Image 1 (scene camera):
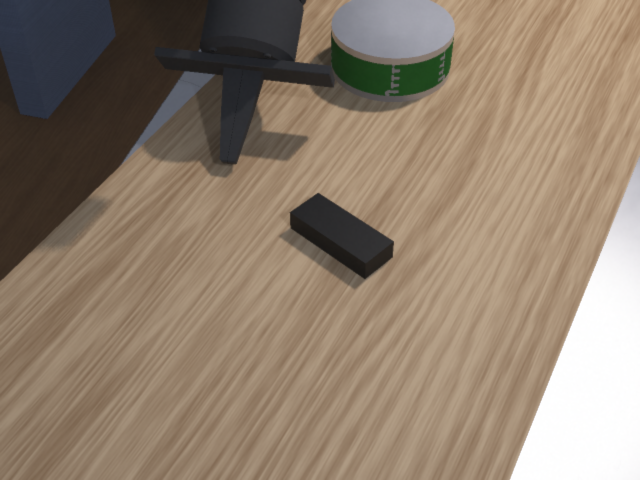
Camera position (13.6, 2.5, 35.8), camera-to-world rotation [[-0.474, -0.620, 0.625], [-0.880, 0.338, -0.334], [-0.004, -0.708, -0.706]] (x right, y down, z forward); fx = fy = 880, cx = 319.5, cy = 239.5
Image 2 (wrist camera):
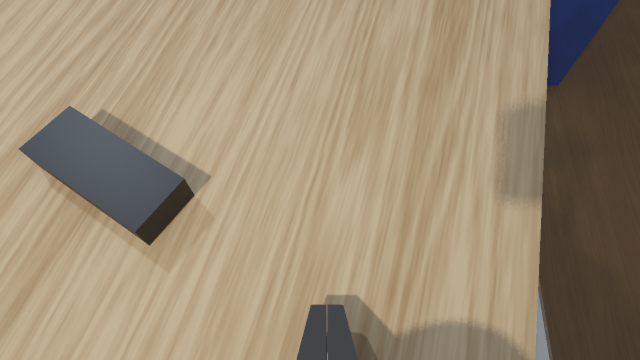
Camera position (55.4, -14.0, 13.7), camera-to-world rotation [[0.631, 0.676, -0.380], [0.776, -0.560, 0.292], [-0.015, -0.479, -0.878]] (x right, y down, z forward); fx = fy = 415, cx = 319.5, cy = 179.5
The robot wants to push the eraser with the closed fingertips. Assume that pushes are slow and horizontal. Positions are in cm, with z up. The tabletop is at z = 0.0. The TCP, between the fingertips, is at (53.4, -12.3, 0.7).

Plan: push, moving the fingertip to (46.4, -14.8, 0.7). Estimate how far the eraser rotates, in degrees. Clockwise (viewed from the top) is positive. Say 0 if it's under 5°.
0

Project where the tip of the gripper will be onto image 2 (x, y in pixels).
(144, 196)

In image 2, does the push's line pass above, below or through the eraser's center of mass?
Through it
